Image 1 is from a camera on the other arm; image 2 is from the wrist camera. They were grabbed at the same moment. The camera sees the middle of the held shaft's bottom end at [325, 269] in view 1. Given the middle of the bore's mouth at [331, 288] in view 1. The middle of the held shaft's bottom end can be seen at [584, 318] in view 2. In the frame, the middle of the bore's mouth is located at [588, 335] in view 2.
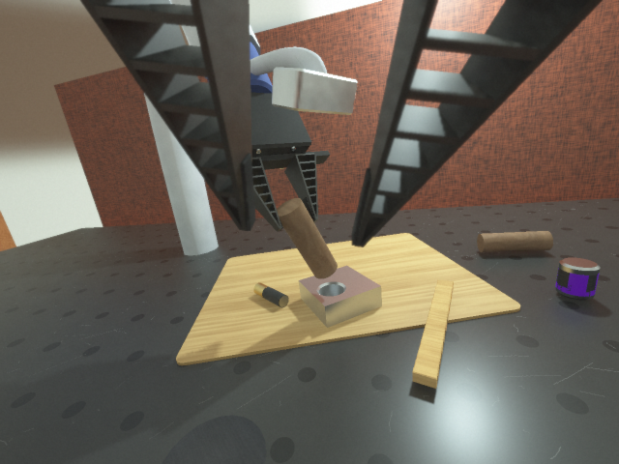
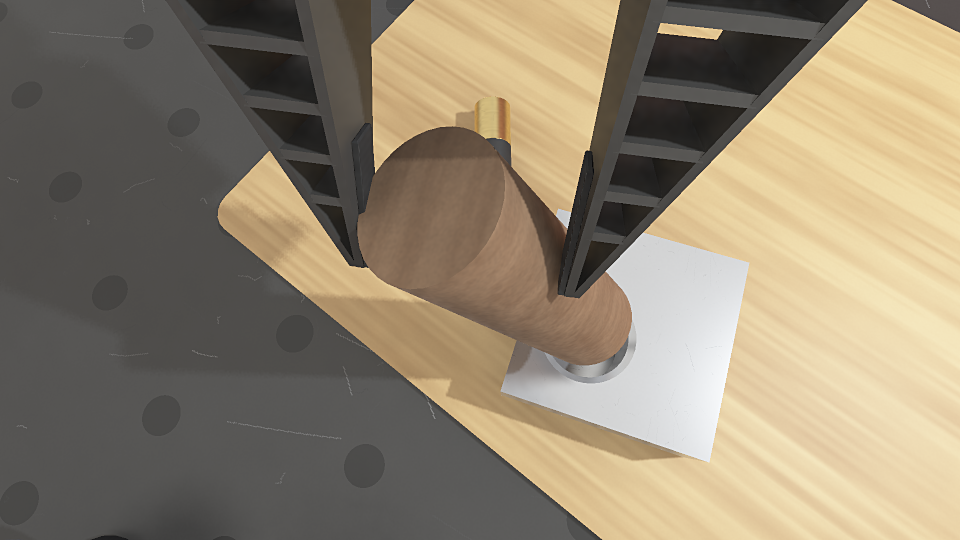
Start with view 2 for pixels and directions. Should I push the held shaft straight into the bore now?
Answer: Not yet. Swing the held shaft's upper end 25° right and 2° down in the image, pivoting on its tip. Move the held shaft 4 mm right and 1 mm down in the image. Then push it straight in.
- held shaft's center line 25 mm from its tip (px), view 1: [314, 250]
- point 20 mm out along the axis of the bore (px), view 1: [329, 270]
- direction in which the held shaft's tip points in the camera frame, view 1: [0.44, 0.75, 0.49]
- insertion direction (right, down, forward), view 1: [0.12, 0.95, 0.28]
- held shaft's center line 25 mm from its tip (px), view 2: [551, 295]
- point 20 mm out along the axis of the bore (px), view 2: [599, 323]
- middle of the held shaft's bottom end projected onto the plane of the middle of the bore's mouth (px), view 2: [573, 332]
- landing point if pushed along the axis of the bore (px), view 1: [327, 290]

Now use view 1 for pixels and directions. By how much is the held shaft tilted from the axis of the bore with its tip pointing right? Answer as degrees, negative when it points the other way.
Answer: 19
